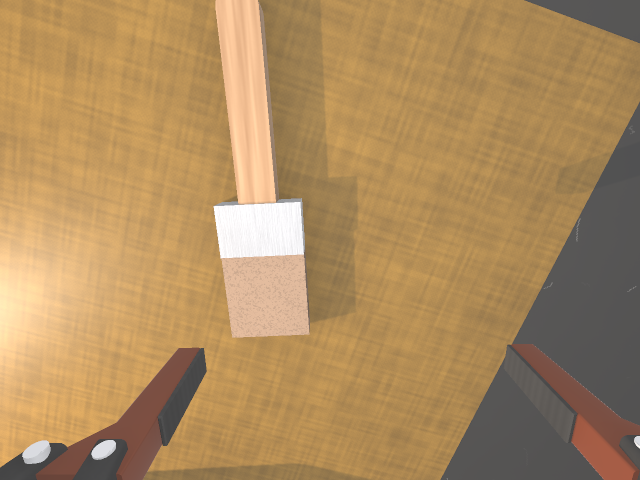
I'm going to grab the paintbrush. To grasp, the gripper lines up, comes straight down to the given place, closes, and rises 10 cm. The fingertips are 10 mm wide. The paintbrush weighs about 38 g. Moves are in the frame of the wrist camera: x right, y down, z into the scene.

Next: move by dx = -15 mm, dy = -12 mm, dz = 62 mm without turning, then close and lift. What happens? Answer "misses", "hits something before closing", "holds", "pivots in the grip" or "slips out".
holds

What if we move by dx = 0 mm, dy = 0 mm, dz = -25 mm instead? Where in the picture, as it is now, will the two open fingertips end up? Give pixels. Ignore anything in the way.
[174, 392] and [556, 388]

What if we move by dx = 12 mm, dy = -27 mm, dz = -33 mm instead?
[206, 300] and [628, 294]

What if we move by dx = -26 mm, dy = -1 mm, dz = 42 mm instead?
[182, 324] and [401, 321]

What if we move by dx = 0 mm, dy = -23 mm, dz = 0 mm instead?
[205, 293] and [504, 289]
